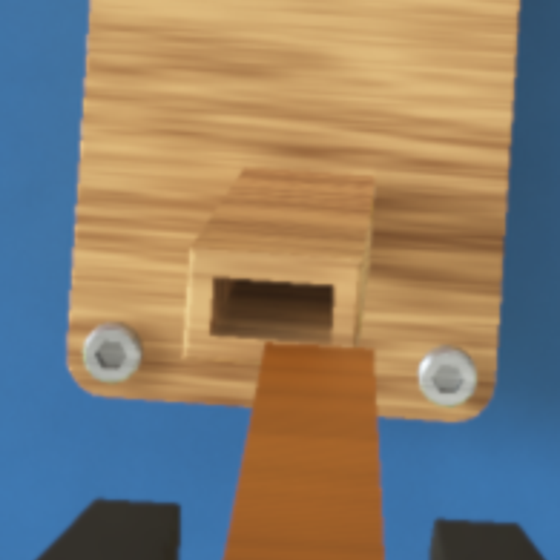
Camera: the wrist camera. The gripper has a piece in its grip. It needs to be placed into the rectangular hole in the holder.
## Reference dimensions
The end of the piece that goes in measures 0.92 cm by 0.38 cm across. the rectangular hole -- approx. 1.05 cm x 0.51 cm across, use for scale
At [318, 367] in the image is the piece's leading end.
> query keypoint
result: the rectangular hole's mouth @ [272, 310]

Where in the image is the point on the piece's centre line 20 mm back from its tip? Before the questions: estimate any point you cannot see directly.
[311, 462]
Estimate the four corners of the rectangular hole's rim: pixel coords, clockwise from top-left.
[213, 276], [335, 285], [331, 344], [209, 336]
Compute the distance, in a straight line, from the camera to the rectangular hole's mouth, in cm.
12.6 cm
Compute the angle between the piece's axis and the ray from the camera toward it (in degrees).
18°
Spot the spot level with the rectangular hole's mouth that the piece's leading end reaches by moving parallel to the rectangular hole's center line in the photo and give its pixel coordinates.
[319, 361]
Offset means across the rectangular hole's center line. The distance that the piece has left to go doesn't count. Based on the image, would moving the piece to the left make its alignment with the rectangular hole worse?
No
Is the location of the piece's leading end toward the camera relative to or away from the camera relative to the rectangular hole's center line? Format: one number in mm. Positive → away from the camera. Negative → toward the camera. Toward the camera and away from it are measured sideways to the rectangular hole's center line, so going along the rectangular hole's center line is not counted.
3.1
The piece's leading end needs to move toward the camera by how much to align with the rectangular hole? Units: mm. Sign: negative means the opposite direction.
3.1
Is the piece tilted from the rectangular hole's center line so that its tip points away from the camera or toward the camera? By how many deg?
0°
